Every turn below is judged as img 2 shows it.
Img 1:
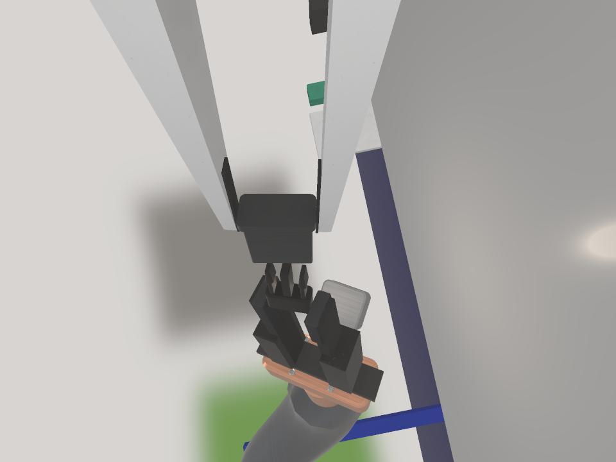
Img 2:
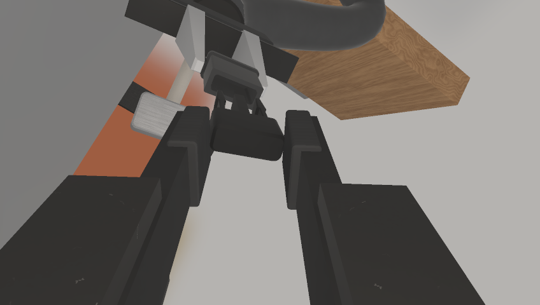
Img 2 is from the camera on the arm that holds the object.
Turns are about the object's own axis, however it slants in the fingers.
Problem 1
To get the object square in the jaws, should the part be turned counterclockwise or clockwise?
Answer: counterclockwise
